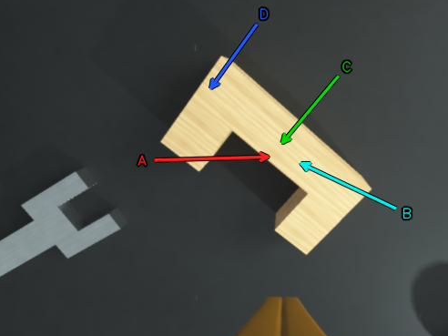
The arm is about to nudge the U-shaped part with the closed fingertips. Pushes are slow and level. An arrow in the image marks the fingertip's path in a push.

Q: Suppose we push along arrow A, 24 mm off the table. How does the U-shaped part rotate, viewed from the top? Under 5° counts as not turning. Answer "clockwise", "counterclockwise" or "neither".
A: clockwise
